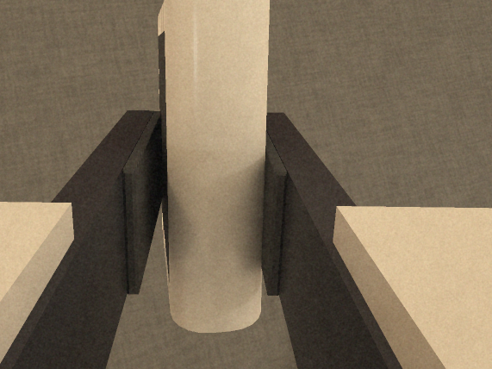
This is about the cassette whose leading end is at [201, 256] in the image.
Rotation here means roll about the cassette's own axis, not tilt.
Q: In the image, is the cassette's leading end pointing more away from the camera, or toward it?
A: away
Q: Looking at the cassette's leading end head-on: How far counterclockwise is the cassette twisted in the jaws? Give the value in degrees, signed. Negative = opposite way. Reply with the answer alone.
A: -8
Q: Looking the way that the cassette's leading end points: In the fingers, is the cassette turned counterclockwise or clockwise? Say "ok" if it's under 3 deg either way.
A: counterclockwise
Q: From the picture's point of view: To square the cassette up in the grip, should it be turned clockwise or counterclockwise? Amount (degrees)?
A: clockwise, 8 deg
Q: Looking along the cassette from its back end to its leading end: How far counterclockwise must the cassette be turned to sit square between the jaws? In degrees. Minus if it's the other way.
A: -8
